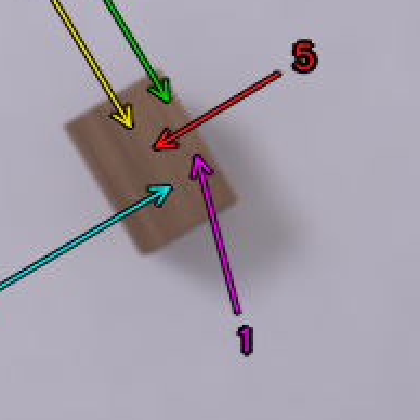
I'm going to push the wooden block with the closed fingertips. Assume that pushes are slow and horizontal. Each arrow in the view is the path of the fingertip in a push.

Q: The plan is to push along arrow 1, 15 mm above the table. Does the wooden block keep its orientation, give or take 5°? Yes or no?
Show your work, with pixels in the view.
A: The push goes from [237, 311] to [197, 157].
In the view, it goes mostly up.
The center of mass is at [154, 167].
The push's line passes right of the center of mass.
Pushing up, right of the center of mass, turns it counterclockwise.
Answer: No
